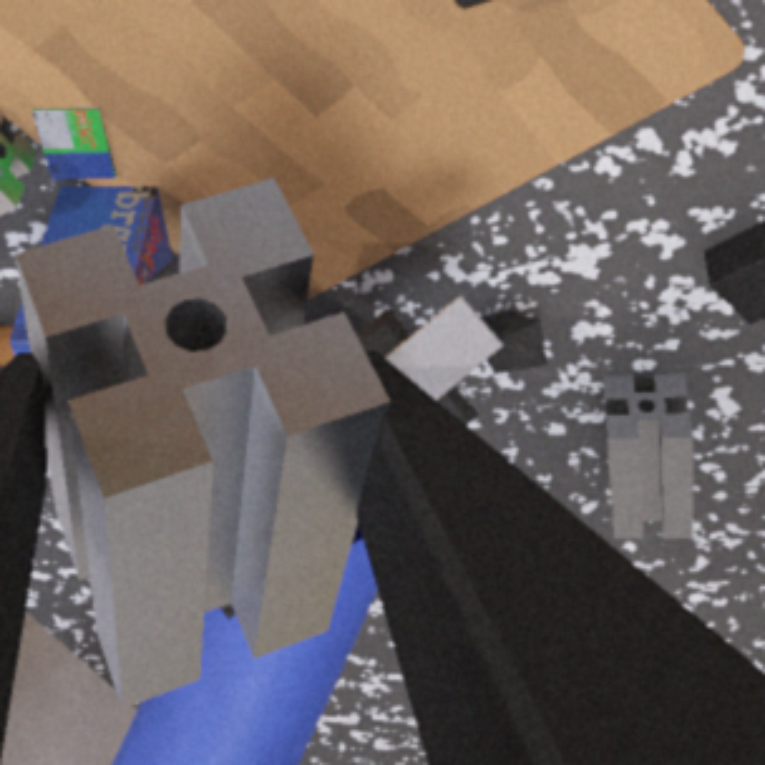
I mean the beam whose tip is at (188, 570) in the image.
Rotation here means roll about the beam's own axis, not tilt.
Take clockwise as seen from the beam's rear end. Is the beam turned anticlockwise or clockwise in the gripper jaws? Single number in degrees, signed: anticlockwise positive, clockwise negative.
20

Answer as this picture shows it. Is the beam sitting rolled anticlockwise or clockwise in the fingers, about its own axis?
anticlockwise

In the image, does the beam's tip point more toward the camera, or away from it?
away

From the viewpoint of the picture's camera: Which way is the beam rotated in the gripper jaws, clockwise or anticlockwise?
anticlockwise
